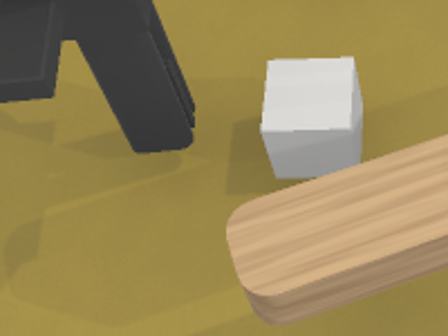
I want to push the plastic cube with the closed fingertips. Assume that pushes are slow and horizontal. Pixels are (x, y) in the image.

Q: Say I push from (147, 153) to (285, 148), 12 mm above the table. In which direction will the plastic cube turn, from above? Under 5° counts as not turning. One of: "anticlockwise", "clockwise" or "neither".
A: anticlockwise
